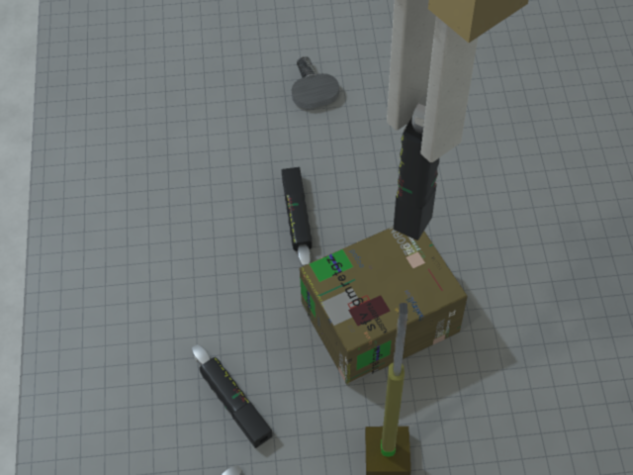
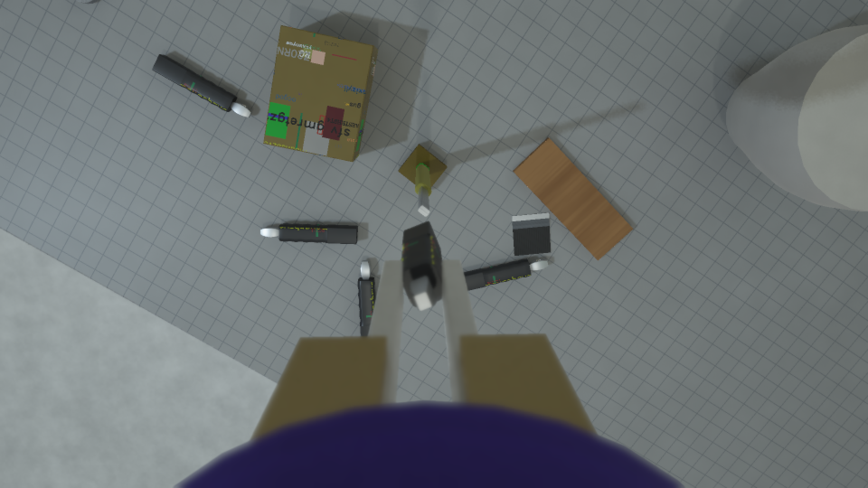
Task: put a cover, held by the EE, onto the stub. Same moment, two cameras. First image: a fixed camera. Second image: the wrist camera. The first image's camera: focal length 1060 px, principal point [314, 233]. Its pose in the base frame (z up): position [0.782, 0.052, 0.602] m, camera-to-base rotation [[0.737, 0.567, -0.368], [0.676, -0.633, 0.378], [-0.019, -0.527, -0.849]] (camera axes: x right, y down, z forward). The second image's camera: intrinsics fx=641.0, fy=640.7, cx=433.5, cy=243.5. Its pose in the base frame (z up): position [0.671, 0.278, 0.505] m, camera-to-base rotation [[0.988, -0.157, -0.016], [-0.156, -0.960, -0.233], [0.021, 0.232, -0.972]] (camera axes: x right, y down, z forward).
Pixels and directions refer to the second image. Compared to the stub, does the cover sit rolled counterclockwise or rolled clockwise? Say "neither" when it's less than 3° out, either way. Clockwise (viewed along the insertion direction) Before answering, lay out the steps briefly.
Across its leading end, its midline runs from [409, 245] to [435, 235]
Matched to the stub, that would run from [413, 251] to [431, 229]
So it's rolled about 30° clockwise
Final answer: Clockwise
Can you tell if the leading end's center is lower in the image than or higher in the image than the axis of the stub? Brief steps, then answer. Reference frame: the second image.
Leading end at [422, 240], stub at [423, 211]
Gap along the axis ≈ 64.0 mm
Pushed straight on, it lands at [421, 209]
Its miss has a component of 1.8 px toward the top of the picture
Scale that way ≈ 2.11 px/mm
Offset = 1.8 / 2.11 = 0.9 mm
Final answer: Higher
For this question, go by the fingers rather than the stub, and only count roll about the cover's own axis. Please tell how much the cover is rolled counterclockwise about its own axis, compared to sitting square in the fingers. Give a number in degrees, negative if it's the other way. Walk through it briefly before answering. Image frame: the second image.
Across its leading end, its midline runs from [409, 245] to [435, 235]
Square in the fingers, that would run from [408, 240] to [436, 240]
So it's rolled about 21° counterclockwise
Final answer: 21
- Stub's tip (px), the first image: [403, 308]
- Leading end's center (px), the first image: [412, 223]
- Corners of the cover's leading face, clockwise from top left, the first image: [407, 205], [433, 216], [417, 241], [392, 229]
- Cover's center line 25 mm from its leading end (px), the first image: [417, 184]
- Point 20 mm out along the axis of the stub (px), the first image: [406, 285]
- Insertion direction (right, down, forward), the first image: [0.02, 0.53, 0.85]
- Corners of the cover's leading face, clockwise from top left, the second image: [402, 230], [429, 220], [441, 250], [415, 260]
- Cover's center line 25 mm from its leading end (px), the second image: [422, 257]
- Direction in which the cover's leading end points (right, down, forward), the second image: [-0.02, -0.23, 0.97]
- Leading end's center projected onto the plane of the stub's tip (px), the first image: [403, 305]
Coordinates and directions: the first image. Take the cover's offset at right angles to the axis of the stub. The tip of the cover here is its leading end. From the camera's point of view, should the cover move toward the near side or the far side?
Toward the near side.
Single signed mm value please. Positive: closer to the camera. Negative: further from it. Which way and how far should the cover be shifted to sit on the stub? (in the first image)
1.3
